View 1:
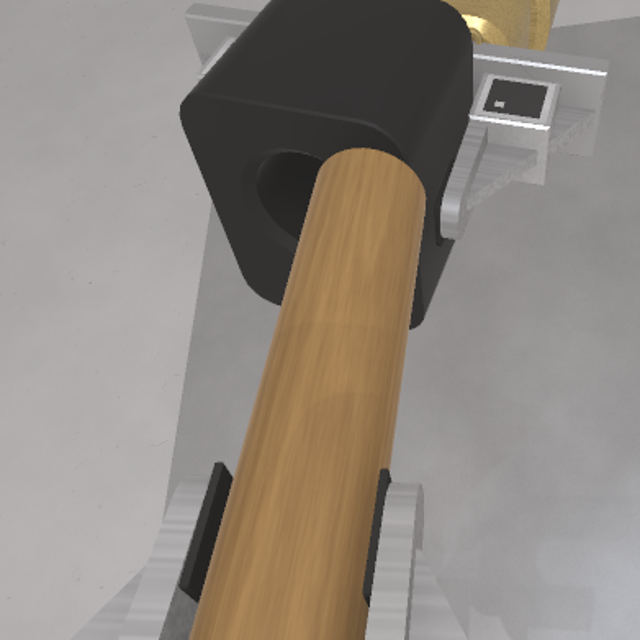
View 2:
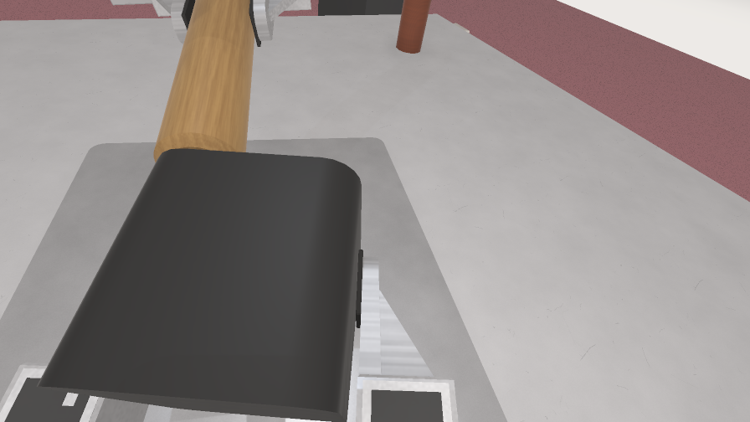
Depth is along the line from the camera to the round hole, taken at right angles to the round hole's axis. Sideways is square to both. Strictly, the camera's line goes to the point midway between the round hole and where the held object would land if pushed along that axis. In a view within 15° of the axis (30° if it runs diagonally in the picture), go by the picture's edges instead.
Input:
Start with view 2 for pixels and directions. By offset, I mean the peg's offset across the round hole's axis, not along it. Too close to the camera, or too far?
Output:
Too close.
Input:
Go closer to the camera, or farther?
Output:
Farther.
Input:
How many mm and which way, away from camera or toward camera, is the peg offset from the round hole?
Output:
3 mm toward the camera.
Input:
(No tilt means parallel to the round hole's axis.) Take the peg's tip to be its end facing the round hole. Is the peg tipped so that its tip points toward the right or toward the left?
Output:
Its tip points toward the right.
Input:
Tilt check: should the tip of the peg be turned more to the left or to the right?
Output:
left
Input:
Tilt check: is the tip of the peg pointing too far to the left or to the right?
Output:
right
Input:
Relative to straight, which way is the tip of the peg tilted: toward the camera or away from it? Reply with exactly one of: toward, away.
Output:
toward
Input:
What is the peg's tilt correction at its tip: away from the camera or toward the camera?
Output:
The tip needs 6° away from the camera.
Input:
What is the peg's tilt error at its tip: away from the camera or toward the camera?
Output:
The tip is off by 6° toward the camera.
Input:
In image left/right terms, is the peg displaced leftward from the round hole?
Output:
Yes
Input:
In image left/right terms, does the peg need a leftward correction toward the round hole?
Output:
No
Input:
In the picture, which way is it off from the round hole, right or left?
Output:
left
